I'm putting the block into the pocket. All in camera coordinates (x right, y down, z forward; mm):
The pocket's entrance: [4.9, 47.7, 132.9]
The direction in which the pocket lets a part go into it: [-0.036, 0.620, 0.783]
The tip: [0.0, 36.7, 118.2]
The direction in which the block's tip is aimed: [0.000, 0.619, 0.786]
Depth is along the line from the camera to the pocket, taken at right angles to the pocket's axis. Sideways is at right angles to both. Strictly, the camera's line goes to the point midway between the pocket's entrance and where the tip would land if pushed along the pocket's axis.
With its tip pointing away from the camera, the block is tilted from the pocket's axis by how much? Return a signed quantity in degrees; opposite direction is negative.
0

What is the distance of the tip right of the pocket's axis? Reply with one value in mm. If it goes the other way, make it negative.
-5.4

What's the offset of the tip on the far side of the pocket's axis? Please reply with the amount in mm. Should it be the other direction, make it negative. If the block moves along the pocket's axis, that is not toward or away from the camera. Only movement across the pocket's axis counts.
-1.3

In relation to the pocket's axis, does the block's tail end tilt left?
yes
